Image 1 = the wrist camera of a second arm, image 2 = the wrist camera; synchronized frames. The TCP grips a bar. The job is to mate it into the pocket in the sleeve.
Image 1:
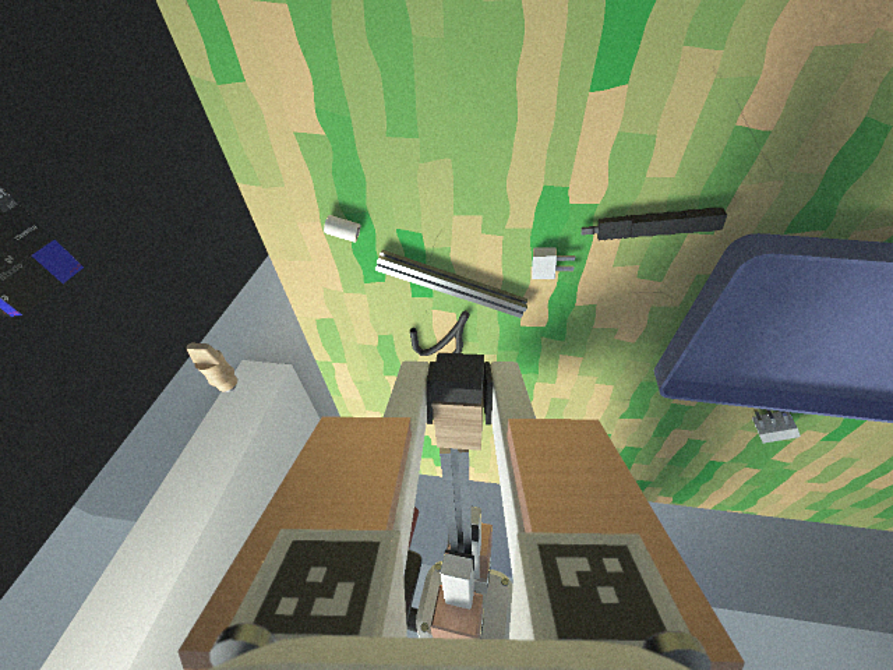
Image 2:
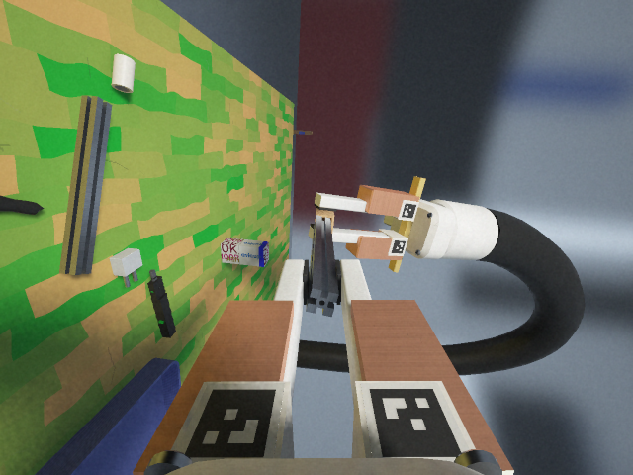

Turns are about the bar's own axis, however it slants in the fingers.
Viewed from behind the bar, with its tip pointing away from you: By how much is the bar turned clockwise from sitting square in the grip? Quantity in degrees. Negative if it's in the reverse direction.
14.5

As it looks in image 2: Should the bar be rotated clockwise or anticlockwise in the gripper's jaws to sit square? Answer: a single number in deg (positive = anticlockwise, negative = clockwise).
14.5
